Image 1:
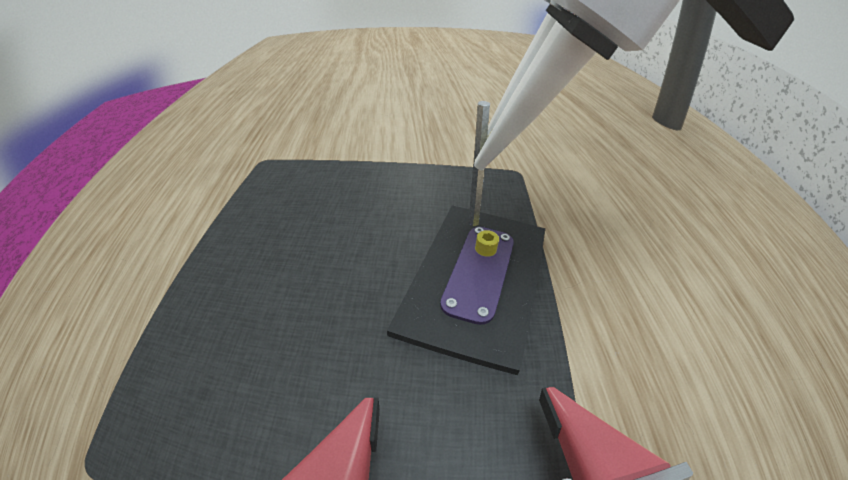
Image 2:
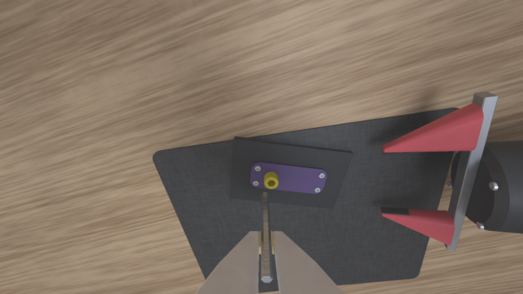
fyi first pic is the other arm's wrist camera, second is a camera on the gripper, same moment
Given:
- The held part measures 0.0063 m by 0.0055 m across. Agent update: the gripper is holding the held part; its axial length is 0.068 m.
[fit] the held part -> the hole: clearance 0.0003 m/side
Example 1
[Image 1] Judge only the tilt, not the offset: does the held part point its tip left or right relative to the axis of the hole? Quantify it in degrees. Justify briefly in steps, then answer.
Tip at (473, 223)
50 mm back along its center line: (481, 138)
If it were straight, that would be at (485, 139)
The difference has a component of 4.0 px left
At about 2.16 px/mm, that's 4.0 / 2.16 = 1.9 mm
Its back end leans asin(1.9 / 50) = 2° that way, so its tip points right
Answer: right, 2°

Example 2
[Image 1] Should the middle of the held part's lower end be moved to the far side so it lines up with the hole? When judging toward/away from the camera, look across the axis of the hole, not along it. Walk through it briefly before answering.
Image 1: tip at (473, 223), hole at (488, 237)
Image 2: tip at (264, 194), hole at (271, 183)
Let g be the gap along the axis, d the offset away from image 1's camera, and s the offset to the right in image 1
s ≈ -9.0 mm
In image 1 it looks 5.9 mm out along the axis: 0.77 g + 0.64 d + 0.02 s = 5.9
In image 2 it looks -6.3 mm across the axis (right is positive): -1.0 d + 0.09 s = -6.3
Solving: g = 3.3 mm, d = 5.5 mm
Answer: no

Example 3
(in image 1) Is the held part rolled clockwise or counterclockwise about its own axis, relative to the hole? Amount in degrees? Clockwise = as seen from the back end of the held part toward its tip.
Unclear from this view: somewhere between 6° clockwise and 25° counterclockwise. I'd look again from closer, or from another side.

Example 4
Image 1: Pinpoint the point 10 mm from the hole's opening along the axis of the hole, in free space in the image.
(490, 222)

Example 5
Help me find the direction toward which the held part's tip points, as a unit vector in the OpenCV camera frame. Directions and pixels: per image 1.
[0.01, 0.75, 0.66]

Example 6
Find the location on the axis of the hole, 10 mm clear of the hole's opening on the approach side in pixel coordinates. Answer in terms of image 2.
(272, 190)

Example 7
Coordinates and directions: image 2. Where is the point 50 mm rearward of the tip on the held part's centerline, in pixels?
(266, 248)

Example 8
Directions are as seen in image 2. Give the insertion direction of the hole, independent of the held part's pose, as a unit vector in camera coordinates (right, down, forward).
[0.00, -0.41, 0.91]

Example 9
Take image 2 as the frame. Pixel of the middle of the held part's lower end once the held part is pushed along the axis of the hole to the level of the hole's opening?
(264, 192)

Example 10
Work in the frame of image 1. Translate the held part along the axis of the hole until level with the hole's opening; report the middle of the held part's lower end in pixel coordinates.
(472, 228)
